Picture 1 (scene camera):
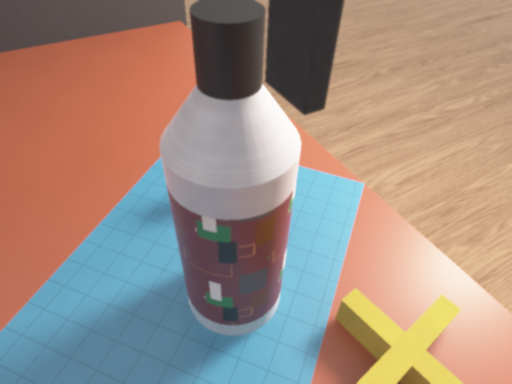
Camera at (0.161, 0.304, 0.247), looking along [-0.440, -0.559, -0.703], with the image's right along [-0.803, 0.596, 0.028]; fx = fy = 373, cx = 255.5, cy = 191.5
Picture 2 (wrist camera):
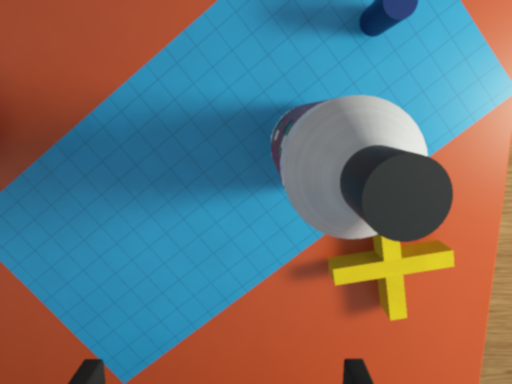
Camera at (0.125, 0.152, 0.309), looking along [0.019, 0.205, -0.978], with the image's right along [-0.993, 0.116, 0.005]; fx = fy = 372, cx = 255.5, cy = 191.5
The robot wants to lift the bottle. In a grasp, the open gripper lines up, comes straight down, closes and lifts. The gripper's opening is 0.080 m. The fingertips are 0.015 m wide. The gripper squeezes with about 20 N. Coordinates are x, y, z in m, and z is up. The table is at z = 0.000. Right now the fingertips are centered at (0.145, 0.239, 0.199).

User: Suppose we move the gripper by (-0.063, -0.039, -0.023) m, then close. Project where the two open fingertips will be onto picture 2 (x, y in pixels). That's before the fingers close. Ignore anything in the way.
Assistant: (274, 231) and (488, 231)

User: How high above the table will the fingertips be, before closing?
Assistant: 0.177 m

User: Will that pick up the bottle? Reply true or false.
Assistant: false
